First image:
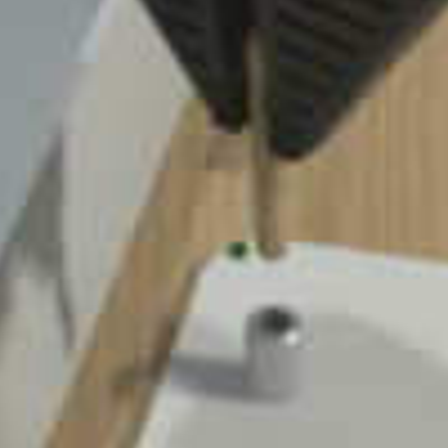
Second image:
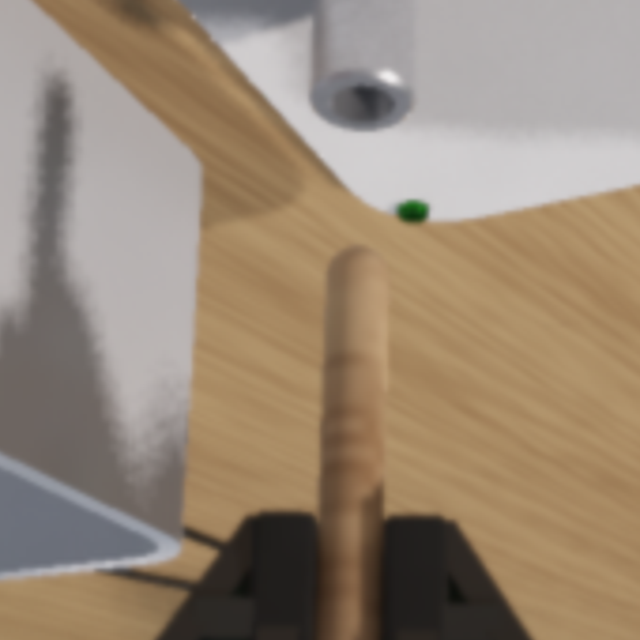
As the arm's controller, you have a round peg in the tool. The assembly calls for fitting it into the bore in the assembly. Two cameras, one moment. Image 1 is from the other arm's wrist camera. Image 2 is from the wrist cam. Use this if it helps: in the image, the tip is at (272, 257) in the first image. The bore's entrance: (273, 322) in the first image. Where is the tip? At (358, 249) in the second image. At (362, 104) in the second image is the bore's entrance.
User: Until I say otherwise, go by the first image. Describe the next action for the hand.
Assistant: It's lined up and straight, so guide it straight in.

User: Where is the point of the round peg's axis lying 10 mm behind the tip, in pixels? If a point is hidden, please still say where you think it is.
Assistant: (271, 209)

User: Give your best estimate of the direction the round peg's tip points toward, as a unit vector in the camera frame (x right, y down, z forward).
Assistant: [-0.02, 0.66, 0.75]

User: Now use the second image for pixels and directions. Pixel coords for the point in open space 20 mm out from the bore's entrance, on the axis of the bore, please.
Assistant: (356, 308)

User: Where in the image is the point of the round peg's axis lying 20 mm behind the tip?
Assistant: (352, 464)

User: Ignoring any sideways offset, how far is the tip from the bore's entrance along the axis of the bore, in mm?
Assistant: 14.3 mm

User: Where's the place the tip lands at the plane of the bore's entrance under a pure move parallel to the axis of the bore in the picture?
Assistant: (362, 104)

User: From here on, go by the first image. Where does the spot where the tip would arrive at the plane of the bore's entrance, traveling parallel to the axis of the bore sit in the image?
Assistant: (273, 322)
